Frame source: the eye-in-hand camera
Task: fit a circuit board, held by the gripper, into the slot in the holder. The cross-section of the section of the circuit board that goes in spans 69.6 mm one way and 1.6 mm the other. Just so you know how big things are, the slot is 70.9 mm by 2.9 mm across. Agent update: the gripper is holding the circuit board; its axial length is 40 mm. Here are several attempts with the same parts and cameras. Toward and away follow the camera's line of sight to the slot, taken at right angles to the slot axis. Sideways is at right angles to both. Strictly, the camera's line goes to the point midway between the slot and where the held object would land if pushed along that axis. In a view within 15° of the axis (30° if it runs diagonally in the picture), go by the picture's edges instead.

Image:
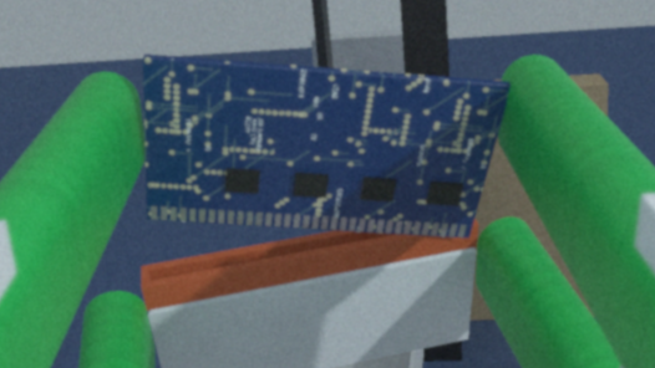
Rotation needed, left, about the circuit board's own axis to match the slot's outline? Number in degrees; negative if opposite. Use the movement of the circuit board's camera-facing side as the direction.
-10.6

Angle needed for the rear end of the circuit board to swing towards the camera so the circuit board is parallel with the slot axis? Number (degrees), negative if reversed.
0.4

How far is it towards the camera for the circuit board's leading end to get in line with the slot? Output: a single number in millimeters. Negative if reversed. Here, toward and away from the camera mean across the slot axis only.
0.2

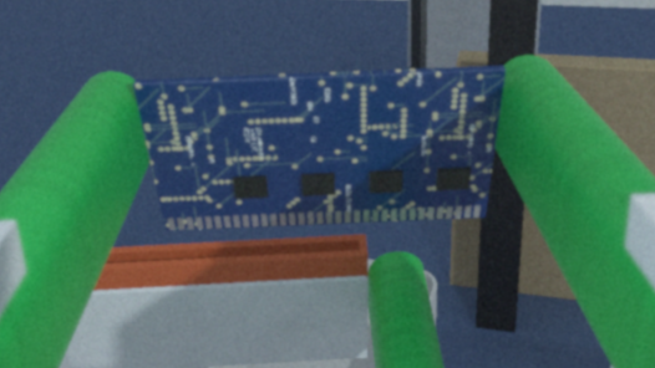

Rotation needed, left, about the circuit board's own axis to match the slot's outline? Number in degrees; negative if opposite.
-0.9

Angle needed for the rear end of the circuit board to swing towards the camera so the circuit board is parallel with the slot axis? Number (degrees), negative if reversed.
0.0

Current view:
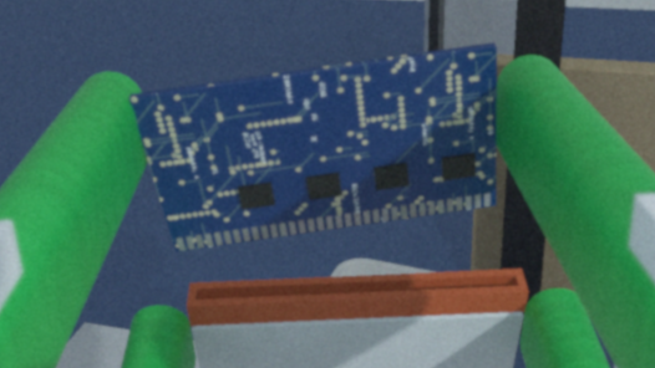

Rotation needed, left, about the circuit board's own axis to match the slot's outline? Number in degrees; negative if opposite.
3.3

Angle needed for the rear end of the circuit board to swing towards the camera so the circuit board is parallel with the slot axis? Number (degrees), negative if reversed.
4.6

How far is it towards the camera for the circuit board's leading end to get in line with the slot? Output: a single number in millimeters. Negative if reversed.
5.6

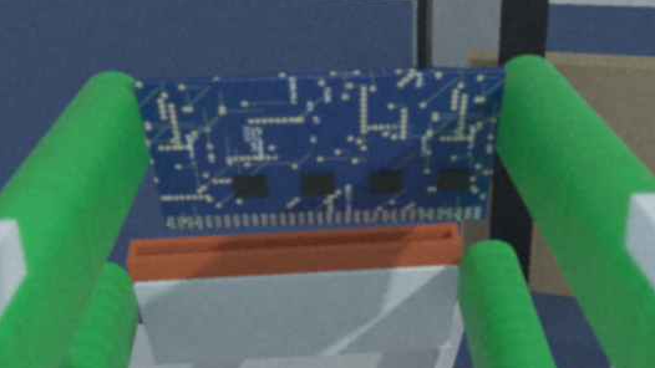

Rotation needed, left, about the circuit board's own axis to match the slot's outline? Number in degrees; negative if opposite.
-1.5

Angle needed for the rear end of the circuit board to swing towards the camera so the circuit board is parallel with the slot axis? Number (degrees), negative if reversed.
0.1

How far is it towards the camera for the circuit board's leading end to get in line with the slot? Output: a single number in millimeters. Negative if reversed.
-1.1

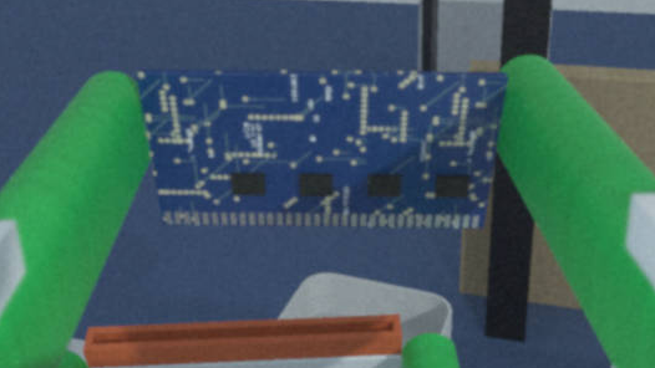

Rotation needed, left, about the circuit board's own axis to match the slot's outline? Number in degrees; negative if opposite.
-2.8

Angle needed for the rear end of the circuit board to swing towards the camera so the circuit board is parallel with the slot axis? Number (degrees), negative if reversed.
1.5

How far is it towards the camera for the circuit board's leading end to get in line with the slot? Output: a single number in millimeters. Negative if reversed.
3.1

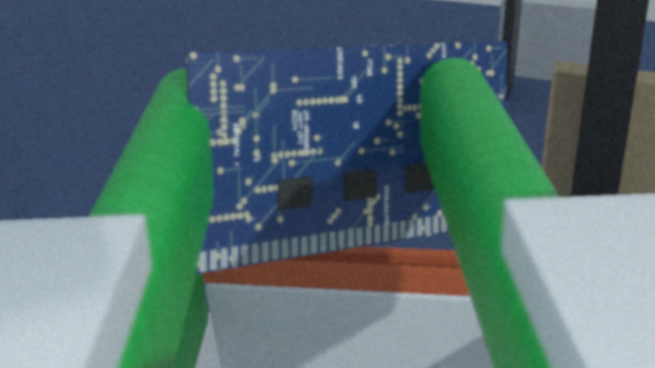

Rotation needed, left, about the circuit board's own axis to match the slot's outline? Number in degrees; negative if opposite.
31.0

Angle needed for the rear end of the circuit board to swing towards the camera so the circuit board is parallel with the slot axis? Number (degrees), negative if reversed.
31.1

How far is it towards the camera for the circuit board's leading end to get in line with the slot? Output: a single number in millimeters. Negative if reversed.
-4.3

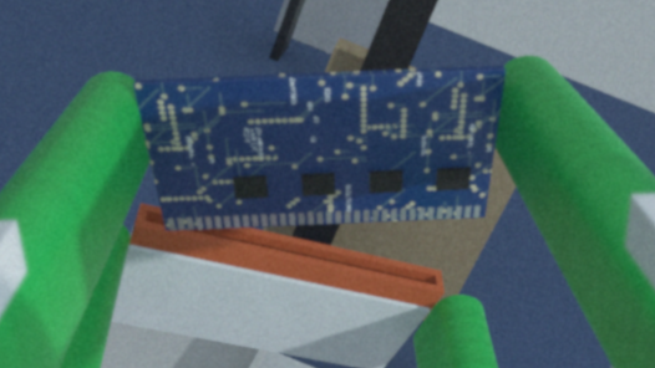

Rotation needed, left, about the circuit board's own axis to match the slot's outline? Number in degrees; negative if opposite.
0.8

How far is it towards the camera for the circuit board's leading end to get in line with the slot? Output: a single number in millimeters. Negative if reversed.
-1.3

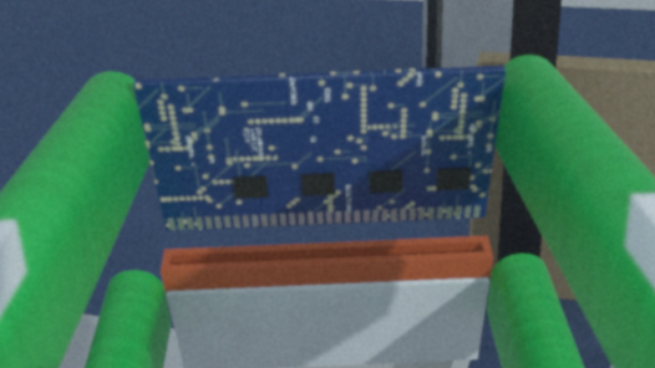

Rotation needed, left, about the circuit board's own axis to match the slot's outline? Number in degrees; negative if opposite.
0.0

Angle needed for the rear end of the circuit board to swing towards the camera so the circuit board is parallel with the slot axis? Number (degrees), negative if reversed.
0.0

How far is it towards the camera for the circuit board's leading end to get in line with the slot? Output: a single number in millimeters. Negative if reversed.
0.0
